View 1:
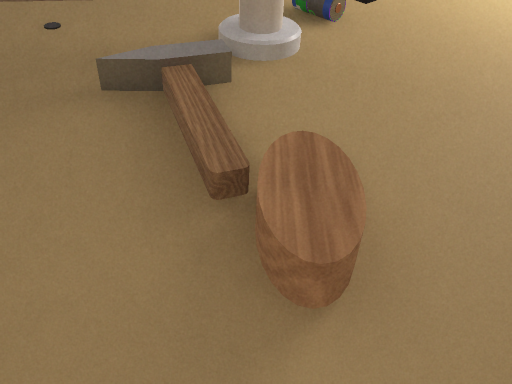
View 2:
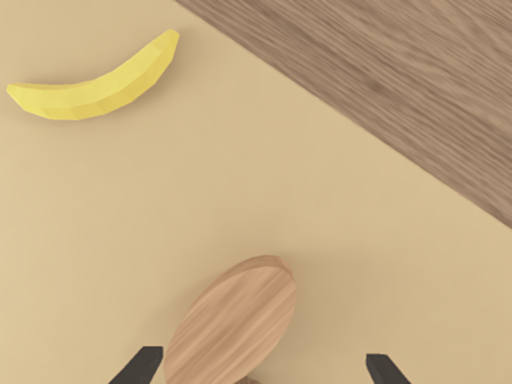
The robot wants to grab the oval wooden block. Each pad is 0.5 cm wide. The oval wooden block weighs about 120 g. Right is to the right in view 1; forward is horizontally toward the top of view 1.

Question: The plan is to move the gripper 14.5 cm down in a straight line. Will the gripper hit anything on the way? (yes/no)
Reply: no
